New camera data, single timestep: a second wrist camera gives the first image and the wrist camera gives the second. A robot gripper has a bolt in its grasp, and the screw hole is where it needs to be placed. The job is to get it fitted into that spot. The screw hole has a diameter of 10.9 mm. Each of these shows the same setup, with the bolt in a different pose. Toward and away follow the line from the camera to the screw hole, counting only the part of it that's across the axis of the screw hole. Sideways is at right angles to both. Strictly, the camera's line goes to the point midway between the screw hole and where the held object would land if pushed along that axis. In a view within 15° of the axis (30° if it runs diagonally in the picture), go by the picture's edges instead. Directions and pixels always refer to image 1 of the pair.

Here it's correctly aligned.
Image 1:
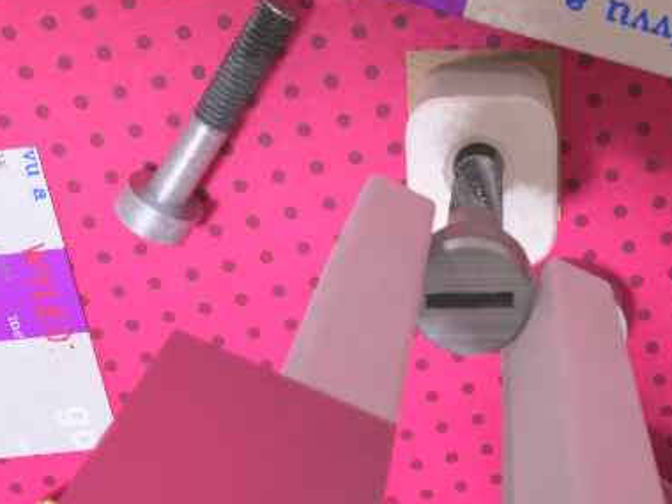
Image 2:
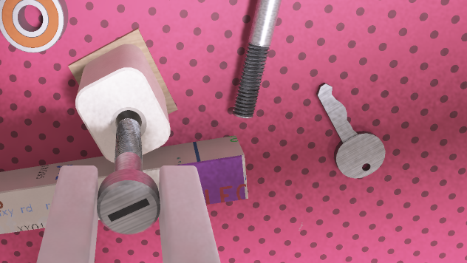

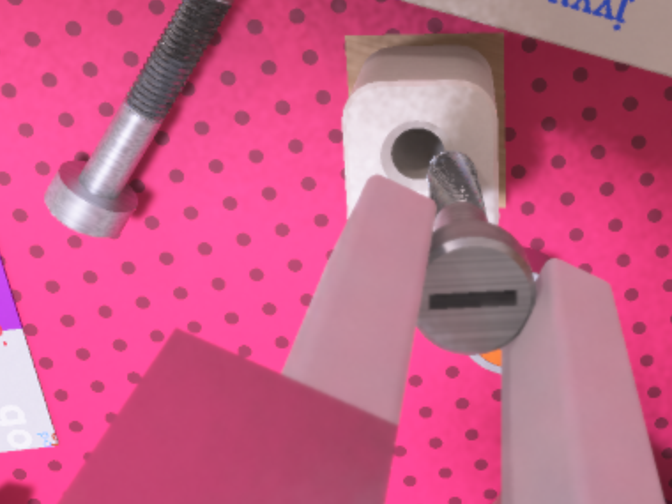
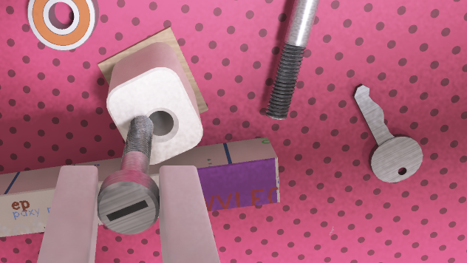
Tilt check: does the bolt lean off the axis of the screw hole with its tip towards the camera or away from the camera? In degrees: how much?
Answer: towards, 0.3 deg

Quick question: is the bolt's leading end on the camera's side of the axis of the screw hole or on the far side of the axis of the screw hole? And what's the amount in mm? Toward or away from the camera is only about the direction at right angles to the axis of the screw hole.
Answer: far side, 2.5 mm

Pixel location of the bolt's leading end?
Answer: (451, 172)

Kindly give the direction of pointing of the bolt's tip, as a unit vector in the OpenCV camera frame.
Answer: [-0.09, -0.31, 0.95]

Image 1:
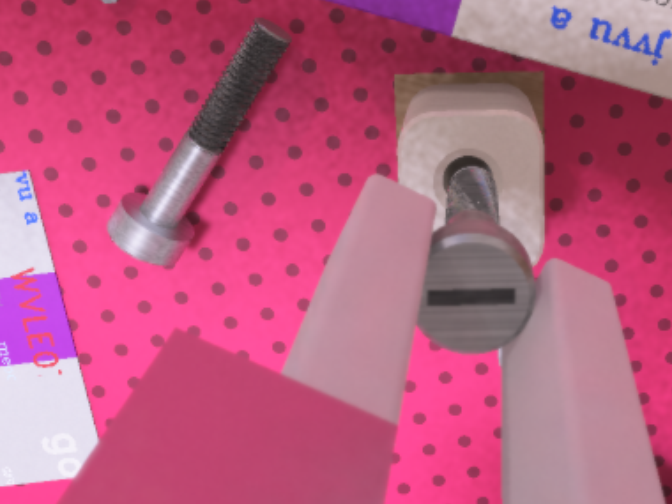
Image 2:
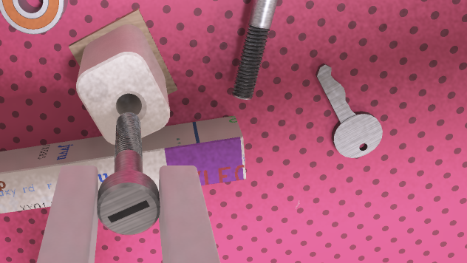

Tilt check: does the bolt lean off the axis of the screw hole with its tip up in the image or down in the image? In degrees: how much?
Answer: up, 0.8 deg

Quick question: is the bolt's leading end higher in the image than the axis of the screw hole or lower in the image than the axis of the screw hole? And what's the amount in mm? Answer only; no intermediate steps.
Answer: higher, 1.3 mm

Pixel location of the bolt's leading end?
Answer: (472, 189)

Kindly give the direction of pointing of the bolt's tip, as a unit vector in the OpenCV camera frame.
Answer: [-0.02, -0.25, 0.97]

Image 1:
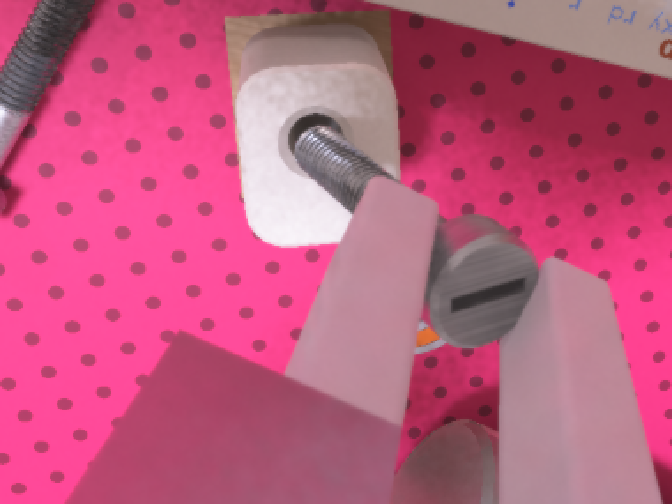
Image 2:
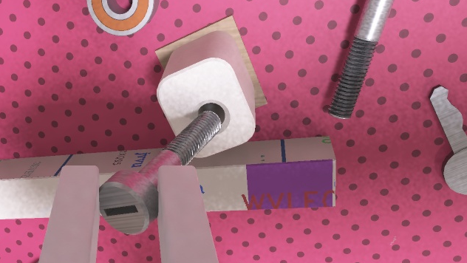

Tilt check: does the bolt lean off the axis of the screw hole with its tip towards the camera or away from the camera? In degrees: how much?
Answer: towards, 6.8 deg

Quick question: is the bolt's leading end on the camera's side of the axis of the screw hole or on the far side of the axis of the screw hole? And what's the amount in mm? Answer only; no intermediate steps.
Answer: camera's side, 0.1 mm

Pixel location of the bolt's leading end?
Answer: (317, 148)

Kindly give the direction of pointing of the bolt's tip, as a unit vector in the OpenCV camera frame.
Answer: [-0.53, -0.37, 0.76]

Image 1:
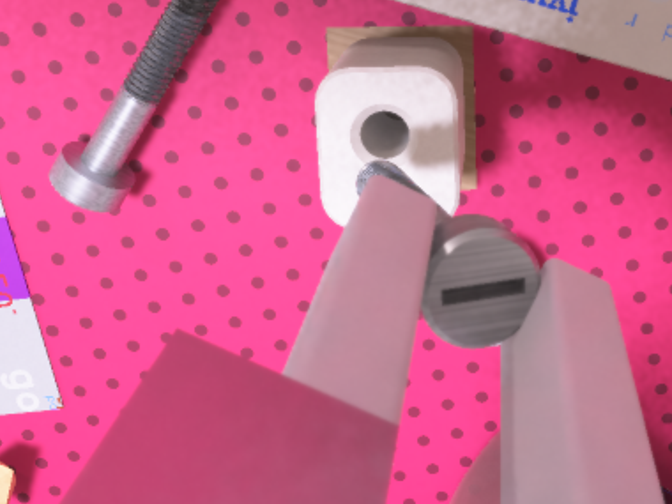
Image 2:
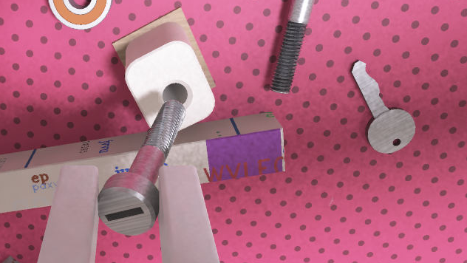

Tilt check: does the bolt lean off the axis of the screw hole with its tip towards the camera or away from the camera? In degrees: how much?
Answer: away, 8.8 deg

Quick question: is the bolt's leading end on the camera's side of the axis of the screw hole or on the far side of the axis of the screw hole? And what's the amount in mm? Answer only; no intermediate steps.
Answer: far side, 2.5 mm

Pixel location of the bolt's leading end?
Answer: (379, 183)

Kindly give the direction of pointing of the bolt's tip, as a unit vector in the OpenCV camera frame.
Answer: [-0.34, -0.26, 0.90]

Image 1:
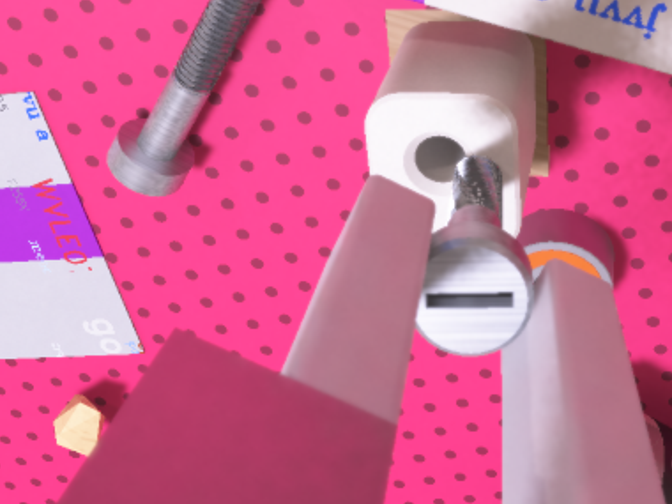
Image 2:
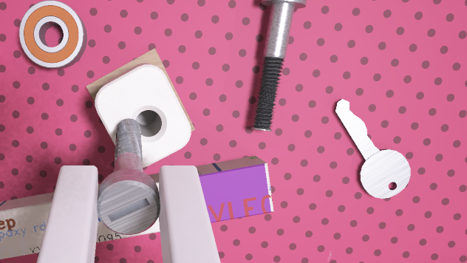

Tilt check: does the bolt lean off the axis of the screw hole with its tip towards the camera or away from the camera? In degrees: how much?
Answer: away, 14.0 deg

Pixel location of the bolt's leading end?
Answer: (478, 177)

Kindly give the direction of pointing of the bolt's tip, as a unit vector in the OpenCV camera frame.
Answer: [0.00, -0.30, 0.95]
